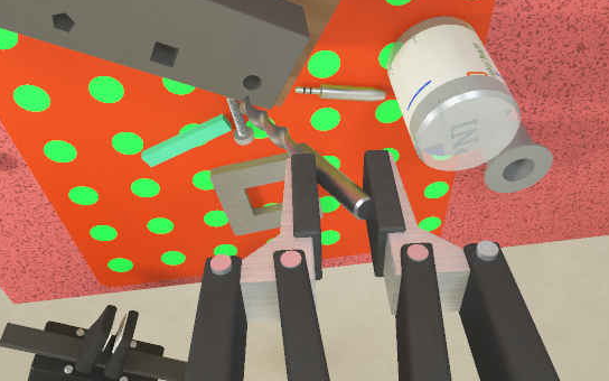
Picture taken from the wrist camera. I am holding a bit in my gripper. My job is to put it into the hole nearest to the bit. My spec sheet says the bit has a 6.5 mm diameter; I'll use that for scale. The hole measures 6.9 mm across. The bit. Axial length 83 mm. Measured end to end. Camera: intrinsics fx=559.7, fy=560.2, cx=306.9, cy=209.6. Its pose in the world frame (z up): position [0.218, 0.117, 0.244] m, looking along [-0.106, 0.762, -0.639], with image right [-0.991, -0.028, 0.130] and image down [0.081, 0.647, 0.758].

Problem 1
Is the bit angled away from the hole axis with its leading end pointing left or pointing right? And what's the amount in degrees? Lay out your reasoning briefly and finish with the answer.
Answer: Leading end at (244, 104)
50 mm back along its center line: (307, 158)
If it were straight, that would be at (254, 210)
The difference has a component of 56.8 px right
At about 3.38 px/mm, that's 56.8 / 3.38 = 16.8 mm
Its back end leans asin(16.8 / 50) = 20° that way, so its leading end points left
Answer: left, 20°
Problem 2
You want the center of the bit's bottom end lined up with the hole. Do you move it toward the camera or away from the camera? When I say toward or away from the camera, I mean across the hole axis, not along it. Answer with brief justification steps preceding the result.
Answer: Leading end at (244, 104), hole at (252, 82)
Gap along the axis ≈ 13.3 mm
Pushed straight in, it lands at (242, 81)
Its miss has a component of 2.1 px toward the camera
Scale that way ≈ 2.2 px/mm
Offset = 2.1 / 2.2 = 1.0 mm
Answer: away
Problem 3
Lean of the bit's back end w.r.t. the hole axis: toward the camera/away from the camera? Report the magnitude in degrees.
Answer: toward, 18°
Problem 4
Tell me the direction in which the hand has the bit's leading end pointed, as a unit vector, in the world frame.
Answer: [0.33, 0.30, -0.90]
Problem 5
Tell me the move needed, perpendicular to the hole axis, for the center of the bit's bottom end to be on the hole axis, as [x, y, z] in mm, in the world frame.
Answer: [-3.7, 0.8, 0.0]
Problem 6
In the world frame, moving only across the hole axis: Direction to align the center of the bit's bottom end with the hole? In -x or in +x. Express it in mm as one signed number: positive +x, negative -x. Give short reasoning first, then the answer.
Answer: Move right ≈ 3.7 mm, along [-1.00, -0.03, 0.00]
Move away from the camera ≈ 1.0 mm, along [-0.03, 1.00, 0.00]
x: 3.7 × -1.0 + 1.0 × -0.03 = -3.7 mm
Answer: -3.7
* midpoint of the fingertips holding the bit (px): (339, 176)
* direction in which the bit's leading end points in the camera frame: [-0.45, -0.46, 0.77]
